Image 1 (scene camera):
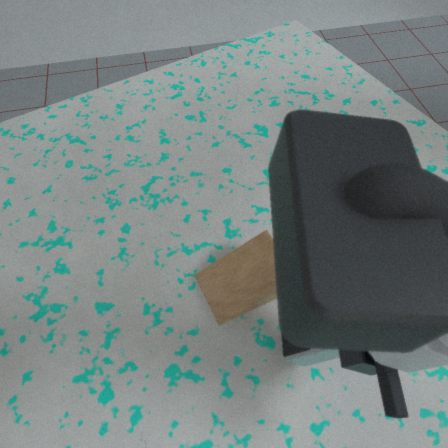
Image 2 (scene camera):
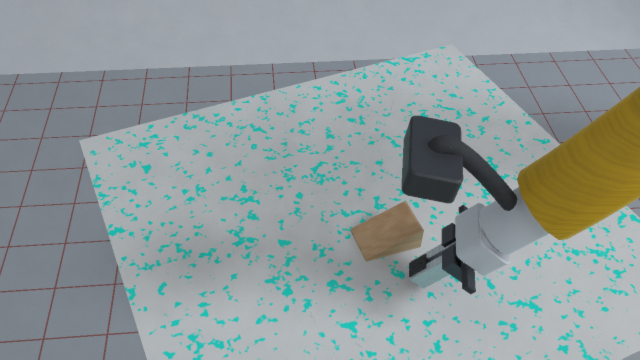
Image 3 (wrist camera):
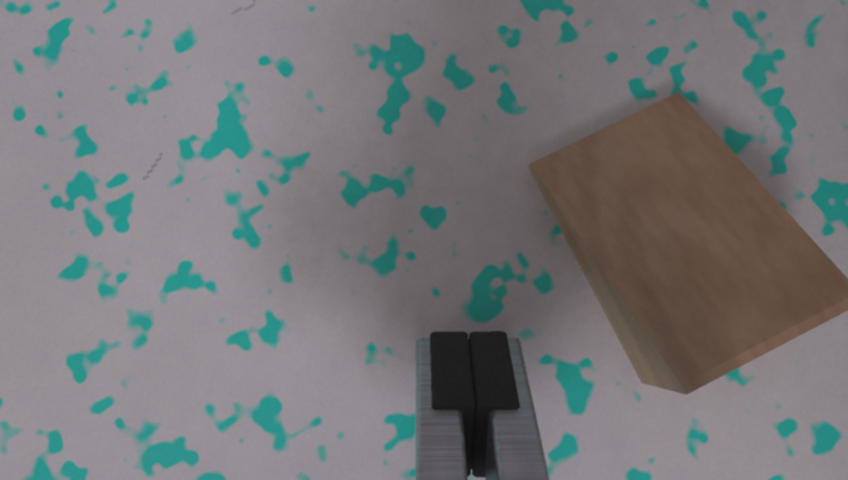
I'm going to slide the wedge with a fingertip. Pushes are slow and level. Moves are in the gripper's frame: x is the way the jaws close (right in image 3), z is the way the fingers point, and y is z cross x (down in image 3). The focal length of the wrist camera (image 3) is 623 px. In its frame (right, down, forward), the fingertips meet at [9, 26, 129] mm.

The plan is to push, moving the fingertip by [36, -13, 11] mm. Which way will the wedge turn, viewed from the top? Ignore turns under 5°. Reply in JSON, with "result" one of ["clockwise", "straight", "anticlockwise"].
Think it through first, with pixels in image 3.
The push goes from [466, 367] to [636, 285].
In image 3, it goes mostly right.
The center of mass is at [688, 259].
The push's line passes through the center of mass.
Pushing right, through the center of mass, slides it with almost no turn.
Answer: {"result": "straight"}
